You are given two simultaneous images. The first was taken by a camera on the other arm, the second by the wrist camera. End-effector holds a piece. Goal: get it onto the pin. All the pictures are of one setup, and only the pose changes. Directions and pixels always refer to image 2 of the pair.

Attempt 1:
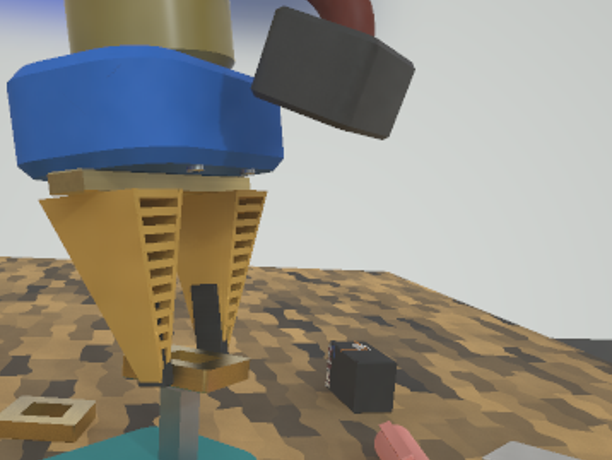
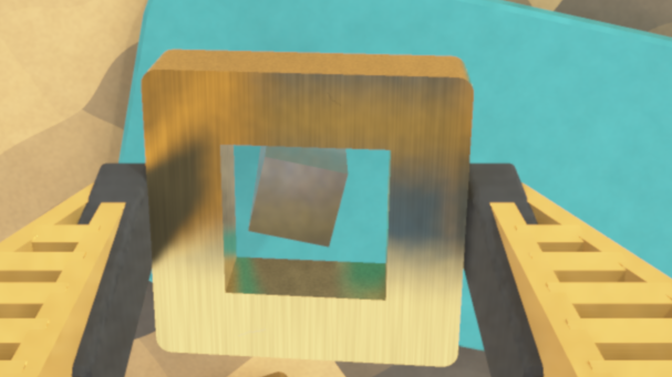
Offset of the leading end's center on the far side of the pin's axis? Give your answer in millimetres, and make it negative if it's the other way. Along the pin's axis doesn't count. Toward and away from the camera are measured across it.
-3.3

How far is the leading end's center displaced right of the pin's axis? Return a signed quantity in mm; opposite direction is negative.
1.4

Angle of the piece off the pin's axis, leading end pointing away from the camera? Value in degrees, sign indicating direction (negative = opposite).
1

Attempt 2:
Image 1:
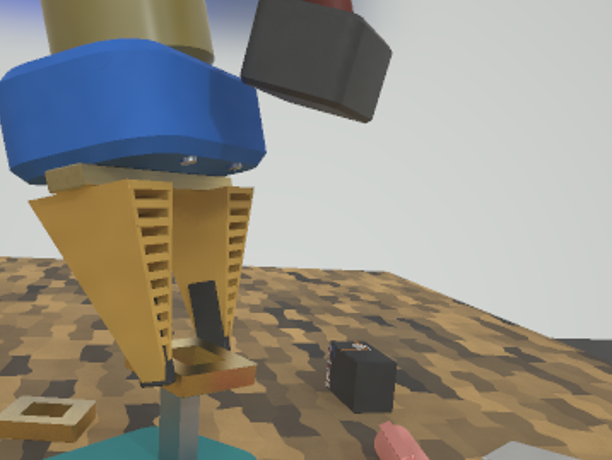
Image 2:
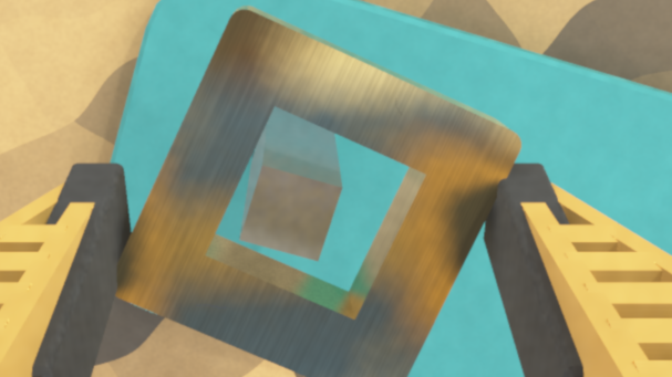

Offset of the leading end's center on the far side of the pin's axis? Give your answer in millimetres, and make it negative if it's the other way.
-4.3

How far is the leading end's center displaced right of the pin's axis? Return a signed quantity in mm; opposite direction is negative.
2.4

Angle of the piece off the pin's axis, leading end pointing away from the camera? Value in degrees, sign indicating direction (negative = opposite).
6

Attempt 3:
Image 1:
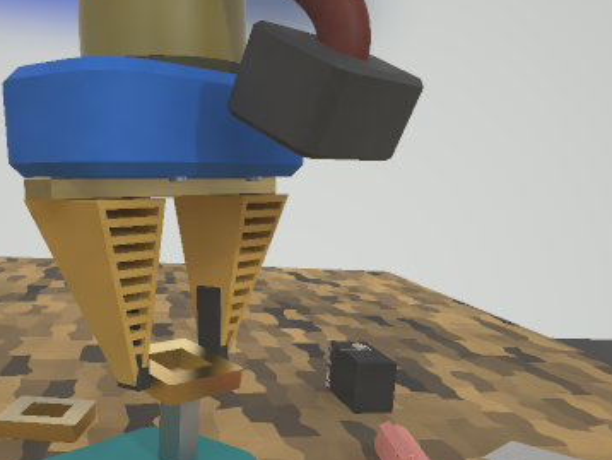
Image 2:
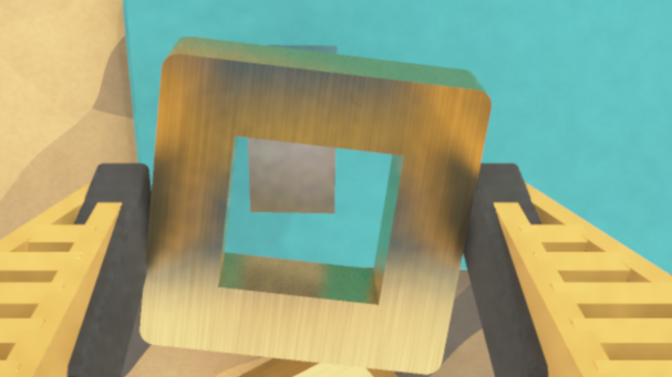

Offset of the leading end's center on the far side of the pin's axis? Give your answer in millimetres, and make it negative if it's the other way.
0.1

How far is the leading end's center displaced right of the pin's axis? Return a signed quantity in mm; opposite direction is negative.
1.9

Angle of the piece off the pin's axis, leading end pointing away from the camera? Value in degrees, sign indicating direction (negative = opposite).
8

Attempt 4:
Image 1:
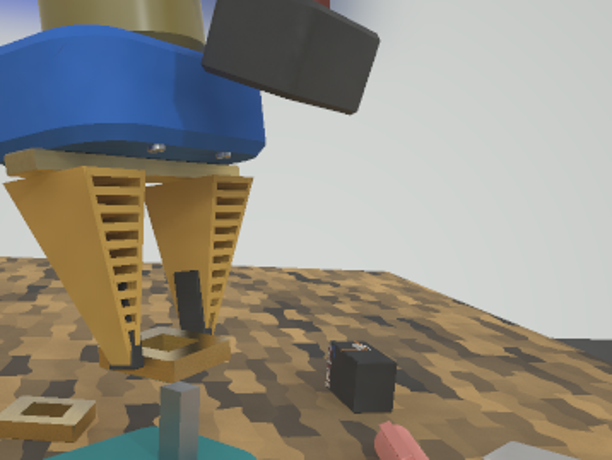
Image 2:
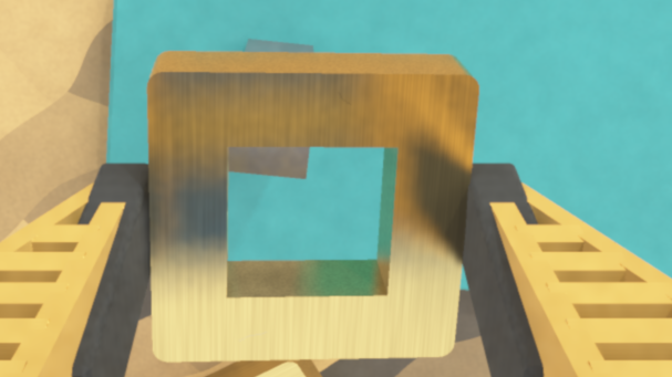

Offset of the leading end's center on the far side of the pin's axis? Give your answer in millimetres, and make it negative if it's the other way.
2.7

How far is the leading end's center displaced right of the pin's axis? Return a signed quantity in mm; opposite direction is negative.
4.3

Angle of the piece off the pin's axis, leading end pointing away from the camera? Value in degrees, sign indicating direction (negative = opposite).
-1

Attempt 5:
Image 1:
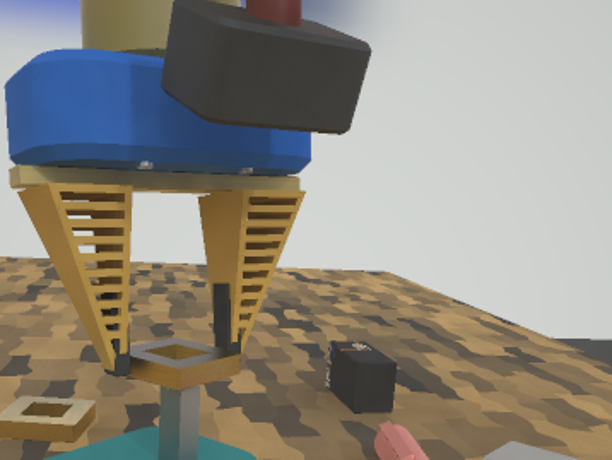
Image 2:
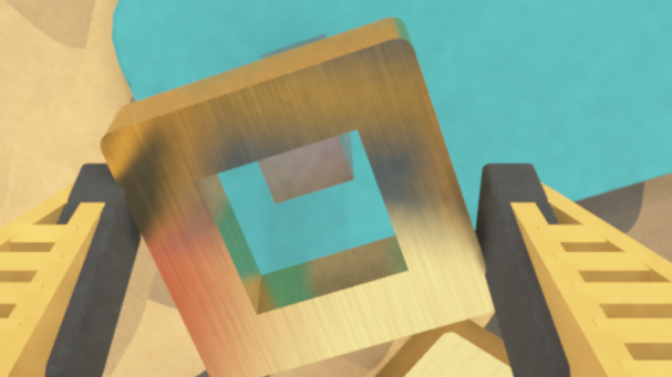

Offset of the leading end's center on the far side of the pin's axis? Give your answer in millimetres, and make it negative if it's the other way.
2.0

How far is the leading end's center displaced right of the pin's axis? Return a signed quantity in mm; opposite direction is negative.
0.8

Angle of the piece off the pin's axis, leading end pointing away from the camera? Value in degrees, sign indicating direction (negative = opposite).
0
